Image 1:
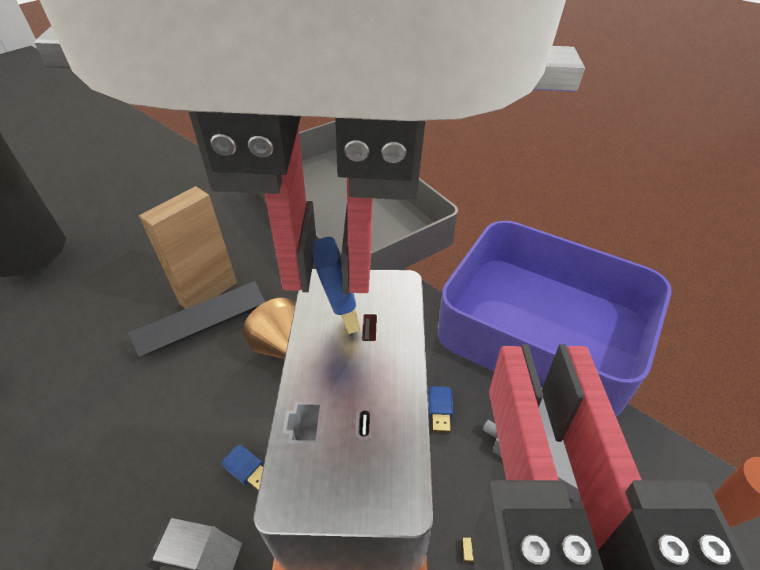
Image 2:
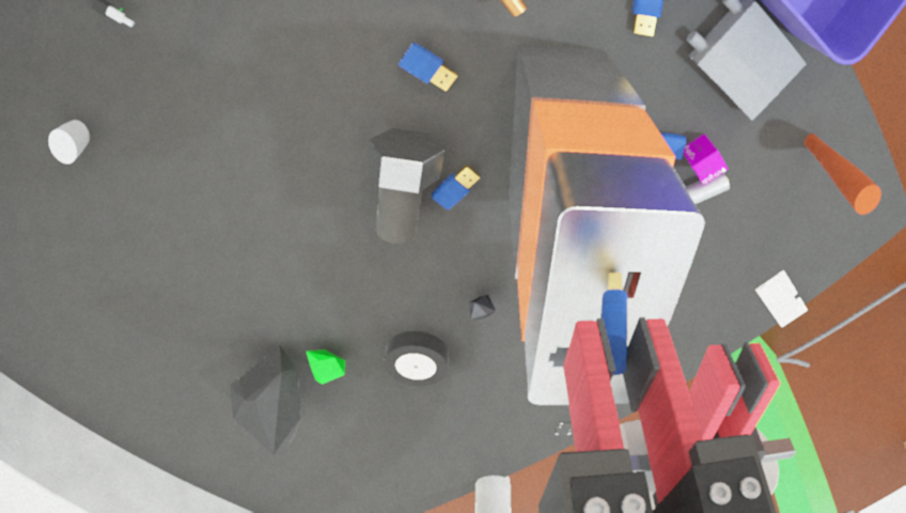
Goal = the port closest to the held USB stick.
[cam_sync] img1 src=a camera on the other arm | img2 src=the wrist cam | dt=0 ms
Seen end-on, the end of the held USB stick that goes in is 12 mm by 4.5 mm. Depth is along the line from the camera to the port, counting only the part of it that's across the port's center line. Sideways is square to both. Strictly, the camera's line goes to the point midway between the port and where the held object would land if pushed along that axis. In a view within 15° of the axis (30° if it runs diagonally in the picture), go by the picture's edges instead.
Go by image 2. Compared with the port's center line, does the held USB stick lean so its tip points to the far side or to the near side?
Far side

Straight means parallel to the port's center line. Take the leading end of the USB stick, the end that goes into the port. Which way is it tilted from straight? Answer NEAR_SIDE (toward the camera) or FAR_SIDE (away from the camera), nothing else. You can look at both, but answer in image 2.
FAR_SIDE
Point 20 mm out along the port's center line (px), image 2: (643, 327)
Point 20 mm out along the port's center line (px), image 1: (368, 290)
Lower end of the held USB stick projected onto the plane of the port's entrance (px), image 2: (614, 282)
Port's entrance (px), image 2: (631, 285)

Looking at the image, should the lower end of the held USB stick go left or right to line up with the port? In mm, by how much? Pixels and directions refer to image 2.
Right, 5.3 mm

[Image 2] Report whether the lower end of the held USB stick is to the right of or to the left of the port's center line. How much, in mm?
Left, 5.3 mm
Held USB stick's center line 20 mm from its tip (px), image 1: (336, 281)
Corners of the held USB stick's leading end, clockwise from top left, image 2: (608, 272), (622, 272), (622, 300), (609, 300)

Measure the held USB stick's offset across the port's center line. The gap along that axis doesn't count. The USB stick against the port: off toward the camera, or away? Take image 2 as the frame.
toward the camera

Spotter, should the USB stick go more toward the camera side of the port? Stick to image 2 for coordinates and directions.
No
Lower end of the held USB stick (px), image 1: (352, 321)

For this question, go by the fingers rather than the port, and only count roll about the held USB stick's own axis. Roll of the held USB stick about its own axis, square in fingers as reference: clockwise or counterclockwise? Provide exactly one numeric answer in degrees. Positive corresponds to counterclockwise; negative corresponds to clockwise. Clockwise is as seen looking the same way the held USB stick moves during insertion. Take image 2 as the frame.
12
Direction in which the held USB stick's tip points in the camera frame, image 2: [0.27, -0.56, 0.79]
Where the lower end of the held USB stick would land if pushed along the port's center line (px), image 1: (352, 324)
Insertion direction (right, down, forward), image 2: [0.04, -0.63, 0.78]
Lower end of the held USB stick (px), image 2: (615, 286)
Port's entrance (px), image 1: (369, 327)

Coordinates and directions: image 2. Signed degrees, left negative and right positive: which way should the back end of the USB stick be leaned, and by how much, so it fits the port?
+10°

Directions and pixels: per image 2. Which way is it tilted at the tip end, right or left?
right

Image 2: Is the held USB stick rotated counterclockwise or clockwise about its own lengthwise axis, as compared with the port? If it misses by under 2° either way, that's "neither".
Counterclockwise

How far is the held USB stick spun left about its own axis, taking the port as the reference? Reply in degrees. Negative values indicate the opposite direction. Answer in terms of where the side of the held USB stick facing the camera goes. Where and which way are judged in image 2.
13

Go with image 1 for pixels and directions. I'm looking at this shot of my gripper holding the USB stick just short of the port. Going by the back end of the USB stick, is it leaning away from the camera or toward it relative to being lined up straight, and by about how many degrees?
Away from the camera, 5°
